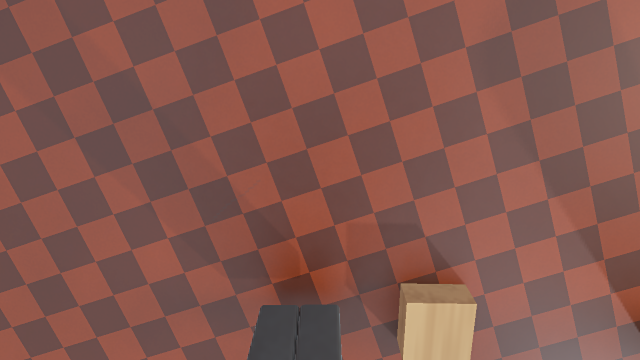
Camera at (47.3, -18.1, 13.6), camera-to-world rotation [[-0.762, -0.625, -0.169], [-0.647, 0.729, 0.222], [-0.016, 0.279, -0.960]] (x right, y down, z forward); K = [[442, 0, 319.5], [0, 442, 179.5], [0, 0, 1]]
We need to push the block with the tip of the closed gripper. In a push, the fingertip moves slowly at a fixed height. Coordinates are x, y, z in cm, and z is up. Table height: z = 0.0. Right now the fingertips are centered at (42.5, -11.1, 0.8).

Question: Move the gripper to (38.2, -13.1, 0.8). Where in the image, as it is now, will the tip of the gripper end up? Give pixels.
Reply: (436, 351)

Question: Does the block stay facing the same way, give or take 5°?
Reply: No

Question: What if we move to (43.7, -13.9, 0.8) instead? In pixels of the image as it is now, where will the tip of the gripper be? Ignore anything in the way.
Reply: (325, 236)

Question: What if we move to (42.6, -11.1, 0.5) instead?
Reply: (298, 310)
